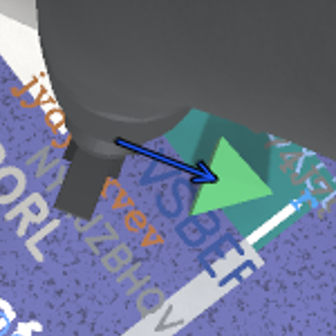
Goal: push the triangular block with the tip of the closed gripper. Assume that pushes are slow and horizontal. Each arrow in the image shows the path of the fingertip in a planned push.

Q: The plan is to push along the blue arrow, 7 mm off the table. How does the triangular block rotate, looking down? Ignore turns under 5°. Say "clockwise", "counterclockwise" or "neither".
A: neither
